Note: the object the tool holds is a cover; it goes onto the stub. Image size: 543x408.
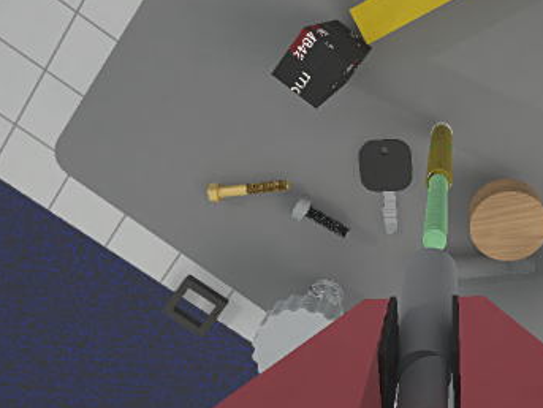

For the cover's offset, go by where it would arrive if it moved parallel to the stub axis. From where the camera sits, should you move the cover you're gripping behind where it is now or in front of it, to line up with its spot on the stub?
Behind
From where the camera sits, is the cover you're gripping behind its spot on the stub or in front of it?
In front
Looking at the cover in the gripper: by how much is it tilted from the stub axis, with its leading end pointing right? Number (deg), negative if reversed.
0
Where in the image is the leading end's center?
[431, 271]
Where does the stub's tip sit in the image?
[434, 242]
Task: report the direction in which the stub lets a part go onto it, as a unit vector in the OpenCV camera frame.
[0.03, -0.32, 0.95]
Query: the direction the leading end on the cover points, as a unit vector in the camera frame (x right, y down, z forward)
[0.03, -0.32, 0.95]
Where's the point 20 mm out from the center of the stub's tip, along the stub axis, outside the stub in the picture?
[432, 270]
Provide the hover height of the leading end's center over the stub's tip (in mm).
23.7 mm
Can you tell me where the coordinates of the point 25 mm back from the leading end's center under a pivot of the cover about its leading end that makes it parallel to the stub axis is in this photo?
[427, 318]
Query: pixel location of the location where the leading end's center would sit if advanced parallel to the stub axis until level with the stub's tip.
[433, 237]
